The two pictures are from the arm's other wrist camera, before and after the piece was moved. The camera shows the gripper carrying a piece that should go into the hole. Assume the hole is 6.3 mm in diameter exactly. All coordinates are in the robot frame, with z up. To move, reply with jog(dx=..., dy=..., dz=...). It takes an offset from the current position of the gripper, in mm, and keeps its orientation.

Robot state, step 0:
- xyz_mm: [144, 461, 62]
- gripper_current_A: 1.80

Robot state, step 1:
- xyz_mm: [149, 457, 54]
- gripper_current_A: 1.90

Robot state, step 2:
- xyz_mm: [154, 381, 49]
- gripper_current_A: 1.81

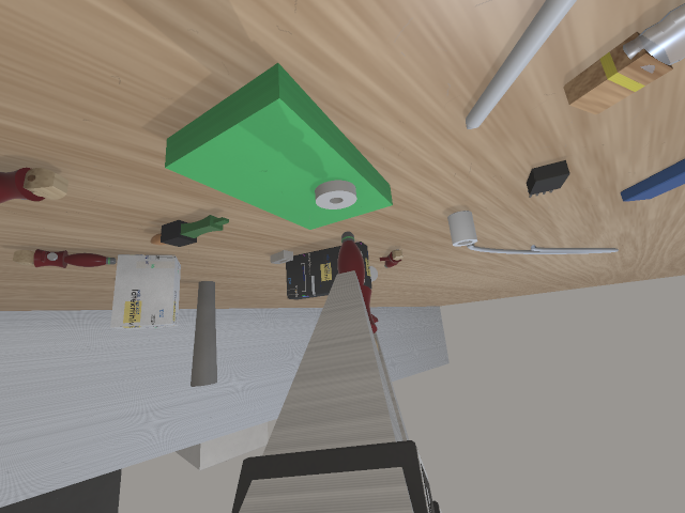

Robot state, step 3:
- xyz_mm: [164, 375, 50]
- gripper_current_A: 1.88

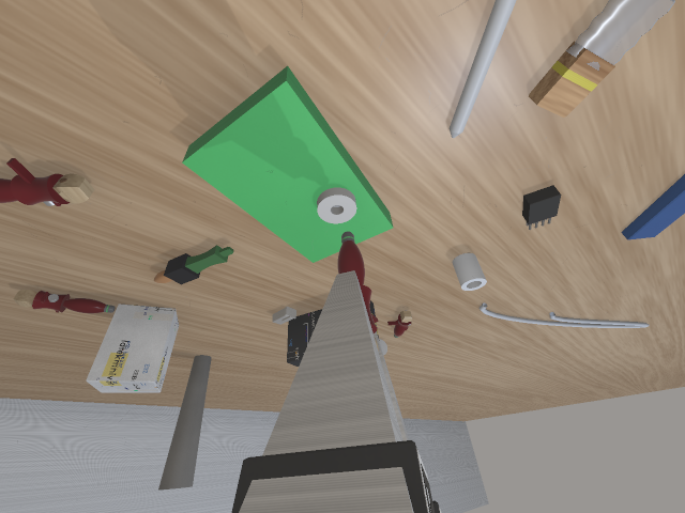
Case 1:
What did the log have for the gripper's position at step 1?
[149, 457, 54]

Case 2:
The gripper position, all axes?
[164, 375, 50]

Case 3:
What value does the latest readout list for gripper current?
1.88 A

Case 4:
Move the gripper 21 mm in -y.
jog(dx=0, dy=-21, dz=0)
